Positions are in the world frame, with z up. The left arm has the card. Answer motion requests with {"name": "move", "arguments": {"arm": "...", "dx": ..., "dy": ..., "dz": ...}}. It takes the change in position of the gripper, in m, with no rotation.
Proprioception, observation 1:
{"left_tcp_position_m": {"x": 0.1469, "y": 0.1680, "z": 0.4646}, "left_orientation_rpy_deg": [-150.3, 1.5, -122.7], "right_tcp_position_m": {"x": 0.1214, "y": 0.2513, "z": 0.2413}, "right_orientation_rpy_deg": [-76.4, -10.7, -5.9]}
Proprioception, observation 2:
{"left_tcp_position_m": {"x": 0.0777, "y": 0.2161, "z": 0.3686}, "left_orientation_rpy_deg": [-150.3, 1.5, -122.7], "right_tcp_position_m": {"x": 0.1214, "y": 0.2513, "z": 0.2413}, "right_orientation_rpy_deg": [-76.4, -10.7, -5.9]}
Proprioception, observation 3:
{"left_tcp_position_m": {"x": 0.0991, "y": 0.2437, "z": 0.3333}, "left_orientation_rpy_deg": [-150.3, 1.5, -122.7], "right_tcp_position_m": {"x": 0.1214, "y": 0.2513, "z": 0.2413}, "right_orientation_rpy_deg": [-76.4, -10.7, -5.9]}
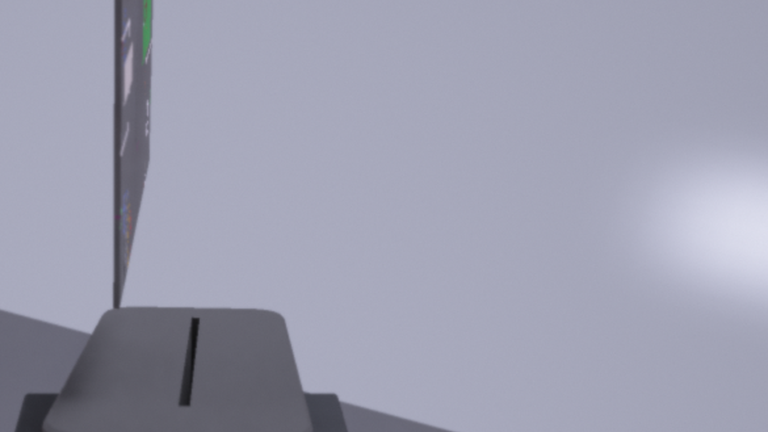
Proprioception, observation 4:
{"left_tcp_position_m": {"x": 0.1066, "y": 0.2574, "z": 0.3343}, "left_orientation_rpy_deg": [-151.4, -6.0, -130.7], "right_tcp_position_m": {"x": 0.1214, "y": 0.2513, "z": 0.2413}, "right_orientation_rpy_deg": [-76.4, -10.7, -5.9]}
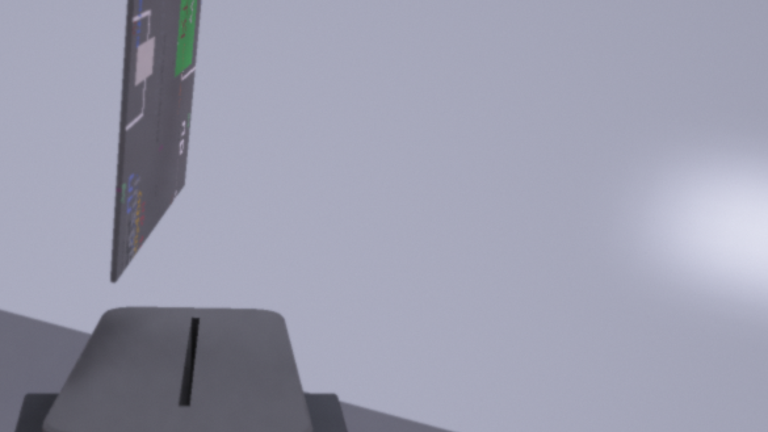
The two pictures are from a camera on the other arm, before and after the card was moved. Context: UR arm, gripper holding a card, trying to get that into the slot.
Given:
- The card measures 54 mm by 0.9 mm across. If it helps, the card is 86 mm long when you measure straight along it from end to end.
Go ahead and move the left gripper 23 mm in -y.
{"name": "move", "arguments": {"arm": "left", "dx": 0.0000, "dy": -0.0230, "dz": 0.0000}}
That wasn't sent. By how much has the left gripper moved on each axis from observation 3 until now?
{"x": 0.0075, "y": 0.0137, "z": 0.0010}
